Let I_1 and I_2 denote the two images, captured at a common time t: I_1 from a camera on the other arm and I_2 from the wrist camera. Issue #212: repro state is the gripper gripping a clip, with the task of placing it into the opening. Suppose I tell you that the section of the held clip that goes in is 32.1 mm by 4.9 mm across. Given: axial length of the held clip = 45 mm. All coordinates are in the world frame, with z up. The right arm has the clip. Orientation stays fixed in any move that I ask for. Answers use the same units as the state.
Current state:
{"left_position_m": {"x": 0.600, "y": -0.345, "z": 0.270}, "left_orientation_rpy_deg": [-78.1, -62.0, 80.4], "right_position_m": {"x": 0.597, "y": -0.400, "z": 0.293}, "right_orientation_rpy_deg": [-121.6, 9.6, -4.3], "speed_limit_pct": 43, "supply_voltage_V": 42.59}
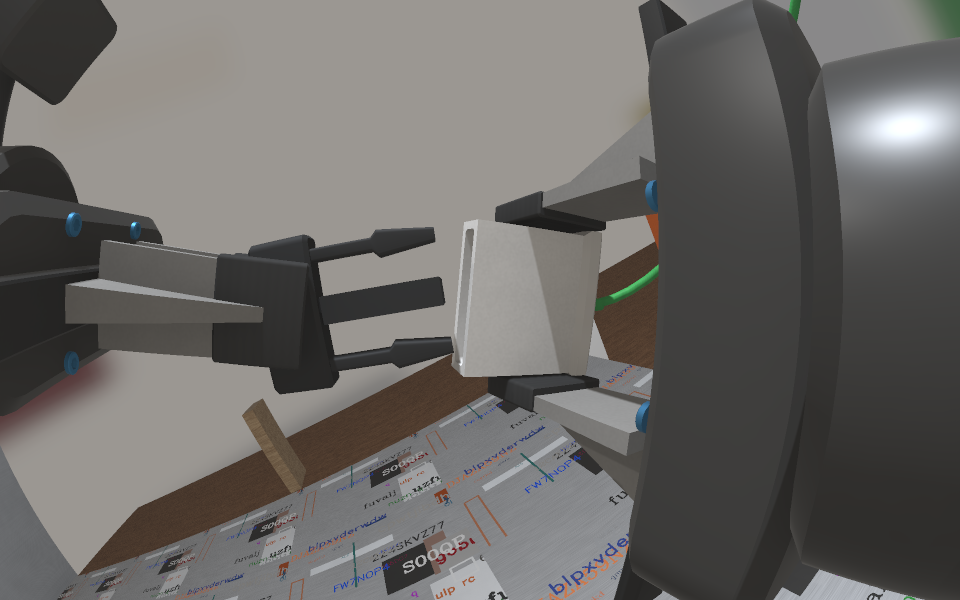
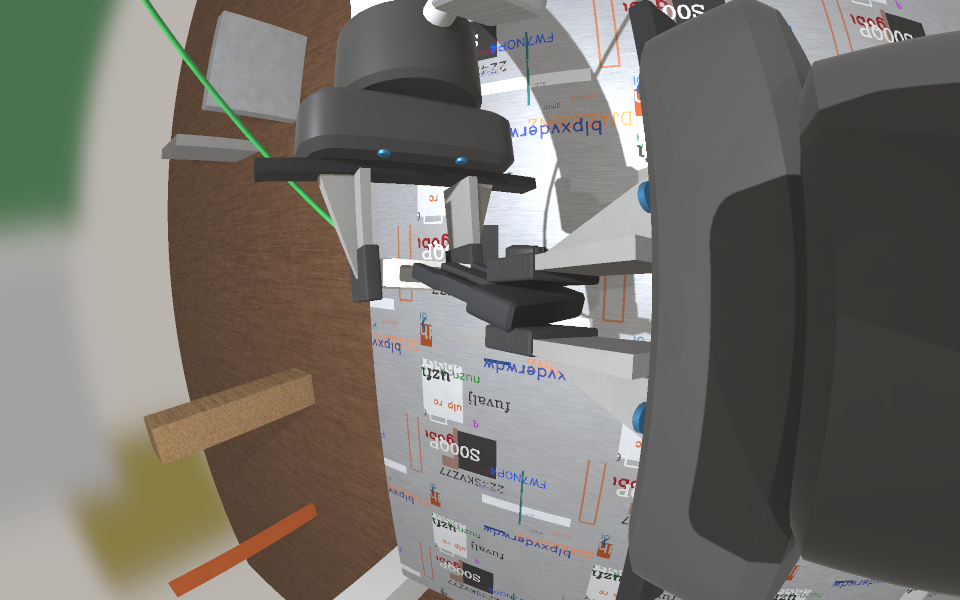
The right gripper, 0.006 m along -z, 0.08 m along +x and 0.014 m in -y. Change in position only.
{"x": 0.080, "y": -0.014, "z": -0.006}
